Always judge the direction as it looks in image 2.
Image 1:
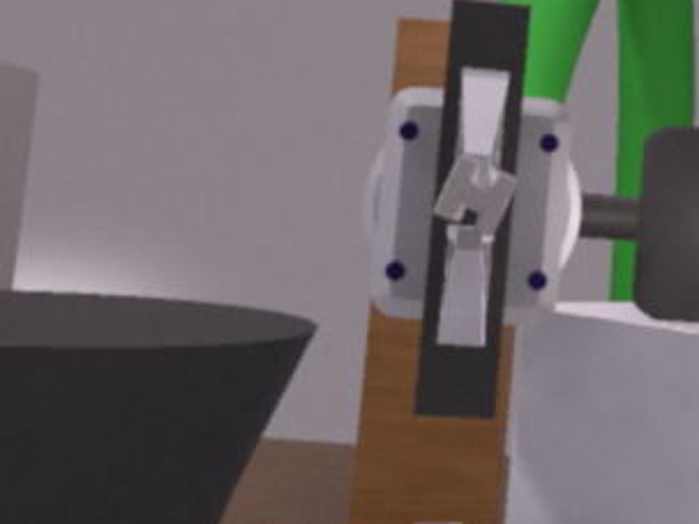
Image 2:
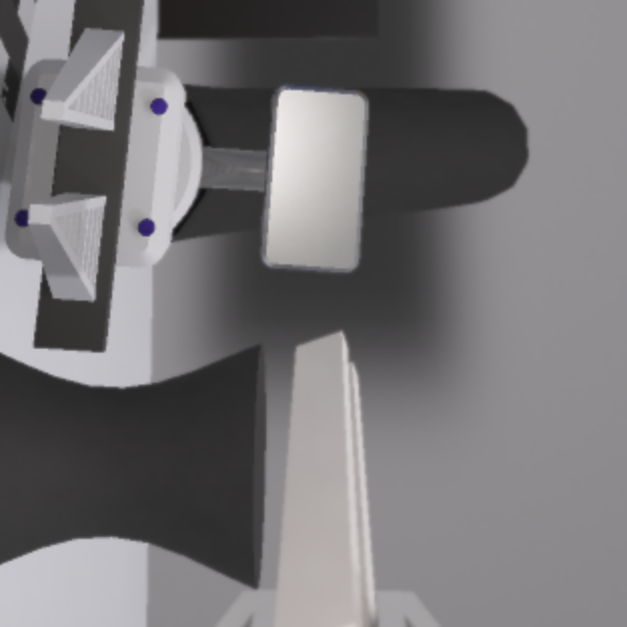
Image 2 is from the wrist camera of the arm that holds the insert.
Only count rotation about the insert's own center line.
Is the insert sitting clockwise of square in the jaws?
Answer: no

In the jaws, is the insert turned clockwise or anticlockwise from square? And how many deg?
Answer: anticlockwise, 19 degrees
